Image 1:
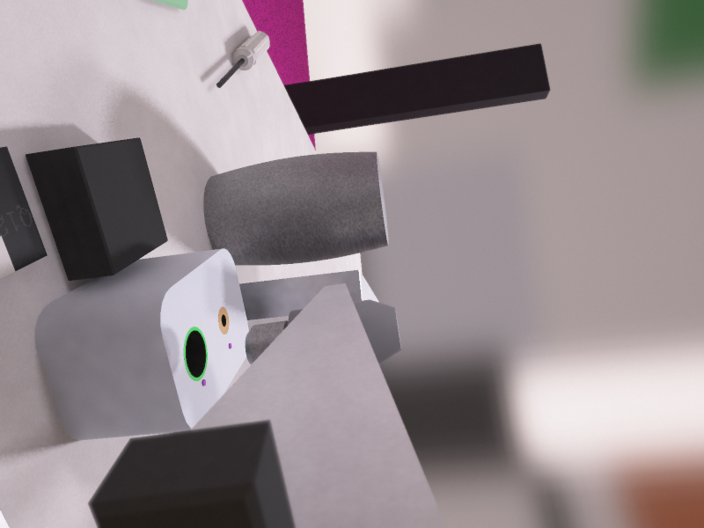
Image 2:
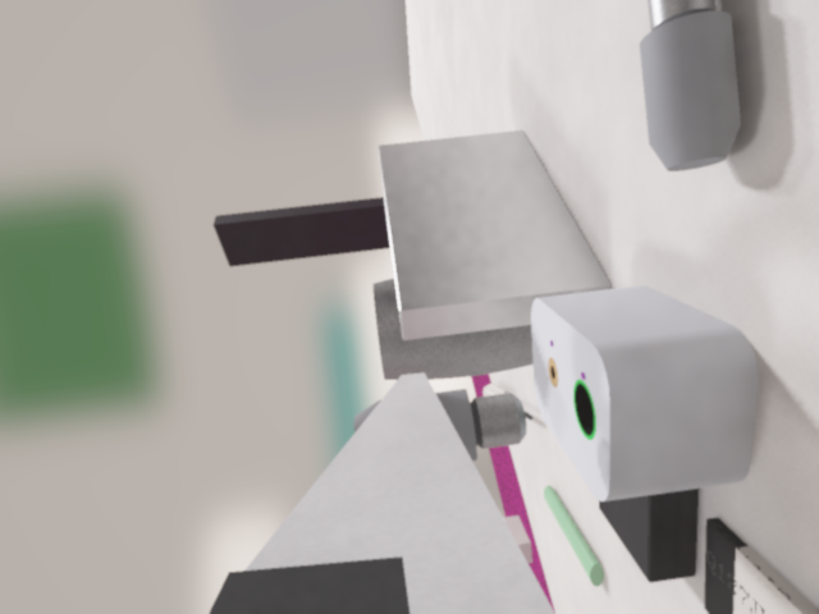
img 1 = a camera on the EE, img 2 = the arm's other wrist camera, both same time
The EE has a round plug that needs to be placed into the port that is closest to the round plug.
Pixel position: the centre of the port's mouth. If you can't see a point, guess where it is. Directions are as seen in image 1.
(196, 353)

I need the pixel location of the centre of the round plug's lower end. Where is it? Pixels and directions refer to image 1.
(250, 348)

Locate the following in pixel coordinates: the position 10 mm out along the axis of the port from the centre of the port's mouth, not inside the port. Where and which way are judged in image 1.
(227, 350)

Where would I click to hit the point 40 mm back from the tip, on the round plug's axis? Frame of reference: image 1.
(383, 330)

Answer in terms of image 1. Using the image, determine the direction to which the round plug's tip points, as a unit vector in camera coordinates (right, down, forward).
[-0.99, 0.15, 0.09]

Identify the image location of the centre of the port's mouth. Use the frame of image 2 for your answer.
(584, 409)

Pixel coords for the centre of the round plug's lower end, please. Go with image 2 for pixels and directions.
(522, 417)

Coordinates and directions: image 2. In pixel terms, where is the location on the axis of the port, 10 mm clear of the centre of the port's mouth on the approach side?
(547, 414)

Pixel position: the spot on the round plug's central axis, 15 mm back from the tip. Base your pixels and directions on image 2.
(466, 424)

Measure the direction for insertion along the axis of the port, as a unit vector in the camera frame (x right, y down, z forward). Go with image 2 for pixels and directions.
[0.99, -0.12, 0.04]

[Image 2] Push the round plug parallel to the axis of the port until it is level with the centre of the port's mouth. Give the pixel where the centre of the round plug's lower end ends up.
(584, 408)

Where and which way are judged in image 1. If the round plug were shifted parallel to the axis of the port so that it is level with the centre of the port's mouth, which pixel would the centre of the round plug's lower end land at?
(196, 354)

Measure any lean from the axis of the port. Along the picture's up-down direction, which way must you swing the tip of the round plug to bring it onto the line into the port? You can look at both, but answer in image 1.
Upward

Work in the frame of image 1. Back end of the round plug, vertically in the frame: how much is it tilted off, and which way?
2°, up
